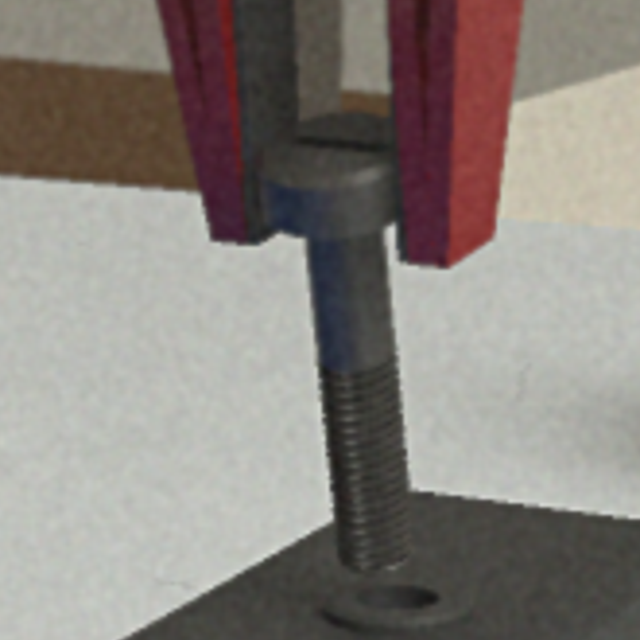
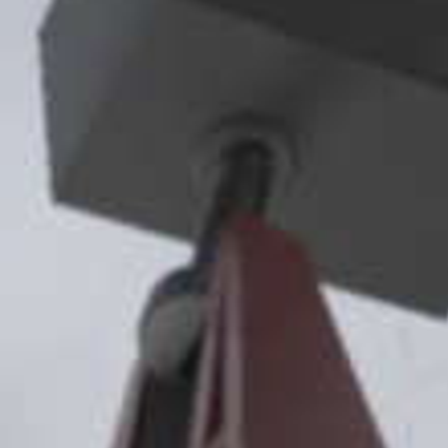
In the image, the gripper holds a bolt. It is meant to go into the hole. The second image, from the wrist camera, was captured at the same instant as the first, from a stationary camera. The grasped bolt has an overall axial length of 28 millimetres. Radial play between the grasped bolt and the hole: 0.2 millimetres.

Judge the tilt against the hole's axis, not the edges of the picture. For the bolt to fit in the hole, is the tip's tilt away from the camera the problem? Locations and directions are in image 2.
Yes

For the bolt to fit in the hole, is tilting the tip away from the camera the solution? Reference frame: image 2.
No

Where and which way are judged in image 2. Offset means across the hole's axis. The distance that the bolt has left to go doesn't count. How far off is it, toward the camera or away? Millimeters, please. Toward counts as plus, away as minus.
+1.4 mm

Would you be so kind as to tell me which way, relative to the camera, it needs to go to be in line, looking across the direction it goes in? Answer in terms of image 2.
Away from the camera

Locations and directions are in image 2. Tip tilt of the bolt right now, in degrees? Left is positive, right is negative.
-13°

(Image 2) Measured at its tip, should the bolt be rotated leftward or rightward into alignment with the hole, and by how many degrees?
Leftward, 13°

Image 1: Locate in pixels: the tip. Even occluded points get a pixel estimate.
[377, 555]

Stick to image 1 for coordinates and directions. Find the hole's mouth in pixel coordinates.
[397, 597]

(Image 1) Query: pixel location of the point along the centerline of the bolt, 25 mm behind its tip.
[340, 195]

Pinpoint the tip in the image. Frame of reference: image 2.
[245, 170]

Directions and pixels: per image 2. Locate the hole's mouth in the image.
[246, 165]

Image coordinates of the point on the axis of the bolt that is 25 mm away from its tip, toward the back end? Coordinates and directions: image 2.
[205, 321]

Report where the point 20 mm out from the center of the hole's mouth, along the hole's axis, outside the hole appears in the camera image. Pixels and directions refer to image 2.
[282, 301]

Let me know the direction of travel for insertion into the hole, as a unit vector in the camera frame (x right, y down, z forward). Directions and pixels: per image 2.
[-0.12, -0.55, 0.83]

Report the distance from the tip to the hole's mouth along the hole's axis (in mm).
2.8 mm

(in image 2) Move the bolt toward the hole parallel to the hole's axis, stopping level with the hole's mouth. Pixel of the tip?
[241, 153]

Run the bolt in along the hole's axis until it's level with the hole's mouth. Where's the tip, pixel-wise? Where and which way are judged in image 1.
[375, 599]

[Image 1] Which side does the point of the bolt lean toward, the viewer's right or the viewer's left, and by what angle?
The viewer's right, 6°

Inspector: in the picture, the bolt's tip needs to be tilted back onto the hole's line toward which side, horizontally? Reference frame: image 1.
Left
